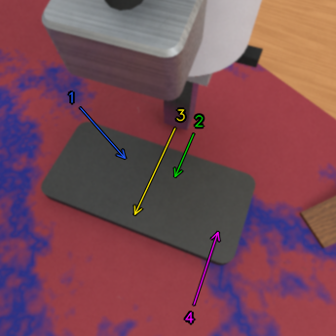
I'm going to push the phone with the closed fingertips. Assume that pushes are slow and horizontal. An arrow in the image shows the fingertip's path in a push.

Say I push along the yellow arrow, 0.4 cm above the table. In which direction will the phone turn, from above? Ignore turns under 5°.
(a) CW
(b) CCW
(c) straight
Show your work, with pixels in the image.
The push goes from (175, 128) to (135, 214).
In the image, it goes mostly down.
The center of mass is at (147, 186).
The push's line passes through the center of mass.
Pushing down, through the center of mass, slides it with almost no turn.
Answer: c
